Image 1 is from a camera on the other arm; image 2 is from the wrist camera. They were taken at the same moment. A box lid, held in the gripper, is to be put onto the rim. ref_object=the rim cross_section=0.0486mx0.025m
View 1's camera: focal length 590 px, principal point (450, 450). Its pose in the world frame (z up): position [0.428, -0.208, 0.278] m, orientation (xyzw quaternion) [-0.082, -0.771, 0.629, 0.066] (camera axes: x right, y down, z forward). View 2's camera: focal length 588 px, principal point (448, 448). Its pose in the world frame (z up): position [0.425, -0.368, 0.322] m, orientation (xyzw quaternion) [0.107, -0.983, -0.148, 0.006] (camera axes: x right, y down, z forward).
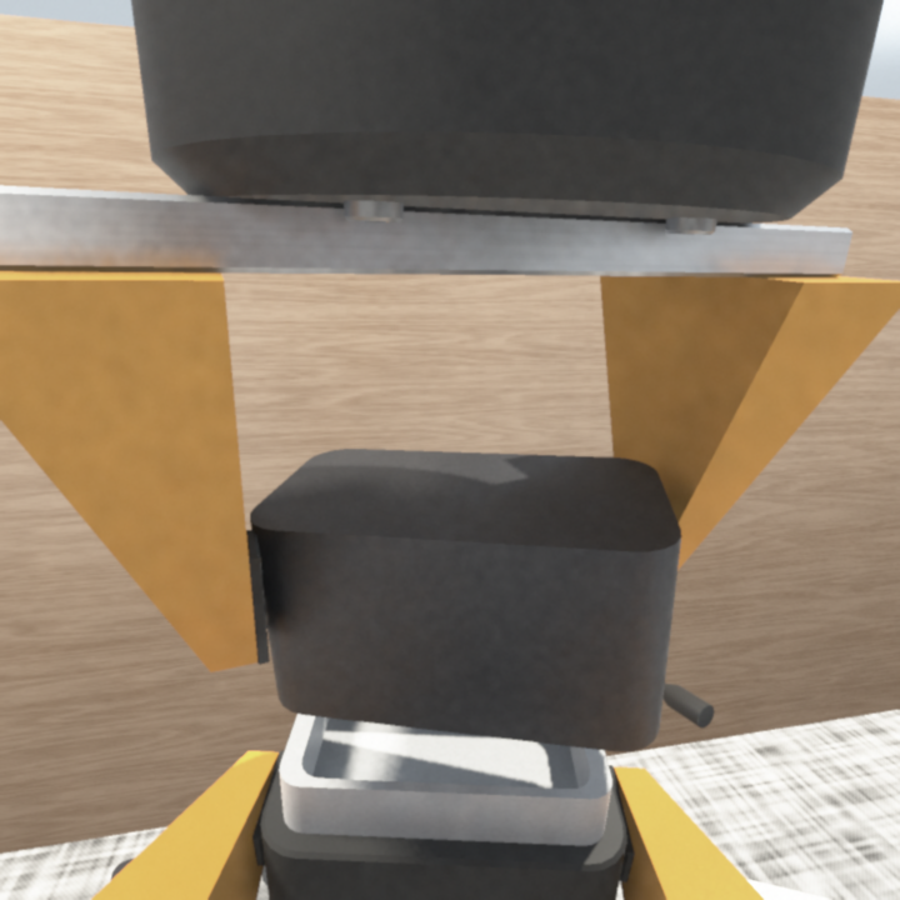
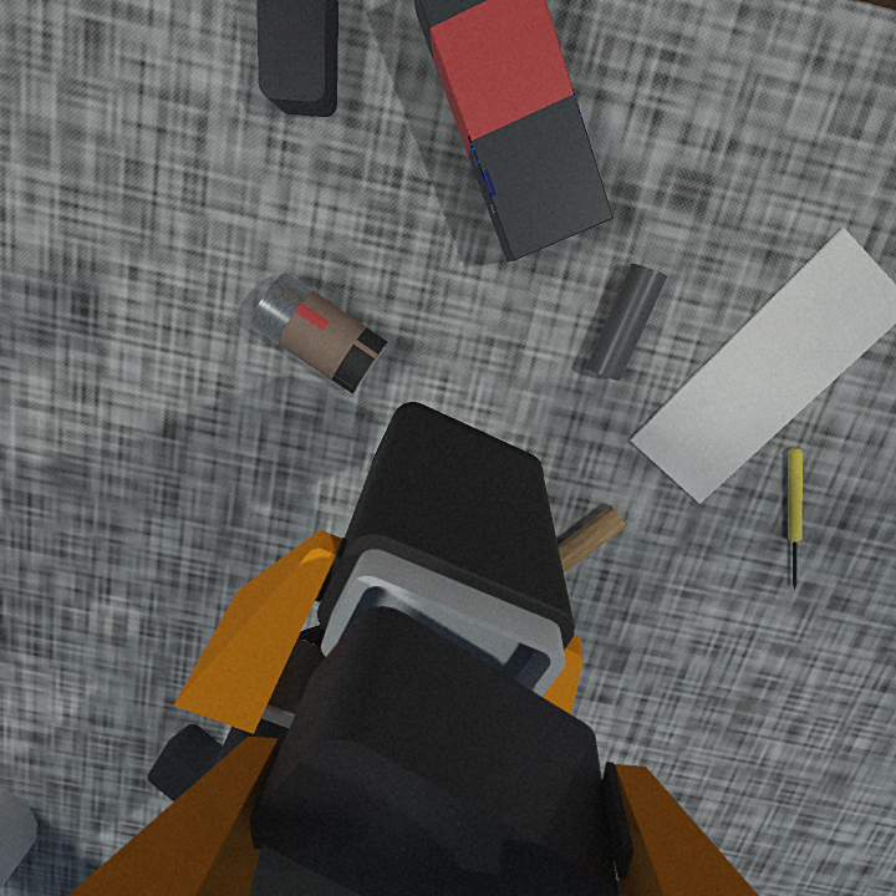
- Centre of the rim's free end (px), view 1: (447, 724)
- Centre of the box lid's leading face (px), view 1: (469, 659)
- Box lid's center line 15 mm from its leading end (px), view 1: (467, 573)
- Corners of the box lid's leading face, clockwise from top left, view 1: (338, 592), (637, 616), (666, 759), (263, 712)
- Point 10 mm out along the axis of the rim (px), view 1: (448, 673)
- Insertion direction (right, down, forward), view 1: [-0.03, 0.94, 0.34]
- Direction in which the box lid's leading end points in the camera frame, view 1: [0.03, 0.94, 0.34]
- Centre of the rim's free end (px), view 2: (442, 655)
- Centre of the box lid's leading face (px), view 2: (451, 712)
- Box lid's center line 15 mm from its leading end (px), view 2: (443, 783)
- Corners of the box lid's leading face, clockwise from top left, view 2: (375, 594), (608, 736), (516, 812), (299, 689)
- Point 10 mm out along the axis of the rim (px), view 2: (439, 693)
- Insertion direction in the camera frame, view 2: [0.05, -0.43, 0.90]
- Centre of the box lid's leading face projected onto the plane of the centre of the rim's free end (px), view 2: (454, 661)
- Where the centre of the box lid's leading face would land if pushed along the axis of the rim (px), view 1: (465, 726)
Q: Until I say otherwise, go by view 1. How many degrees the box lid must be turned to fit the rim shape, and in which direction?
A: 9° counterclockwise
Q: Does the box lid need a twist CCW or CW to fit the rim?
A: It needs a 9° twist CCW.
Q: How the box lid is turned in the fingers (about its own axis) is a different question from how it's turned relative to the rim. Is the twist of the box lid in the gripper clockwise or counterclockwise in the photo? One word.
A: clockwise
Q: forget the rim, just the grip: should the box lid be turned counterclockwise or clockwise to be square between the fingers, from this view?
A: counterclockwise
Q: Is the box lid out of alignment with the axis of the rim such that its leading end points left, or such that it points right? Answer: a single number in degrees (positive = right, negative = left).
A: 3
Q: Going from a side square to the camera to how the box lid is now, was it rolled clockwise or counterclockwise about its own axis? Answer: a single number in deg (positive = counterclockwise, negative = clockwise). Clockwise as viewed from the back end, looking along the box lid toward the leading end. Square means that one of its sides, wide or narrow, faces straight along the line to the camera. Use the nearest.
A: -9
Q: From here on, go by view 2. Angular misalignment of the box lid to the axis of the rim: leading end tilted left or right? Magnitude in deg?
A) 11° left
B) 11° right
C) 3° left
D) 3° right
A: D
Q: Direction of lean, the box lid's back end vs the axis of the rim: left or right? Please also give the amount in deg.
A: 3° left
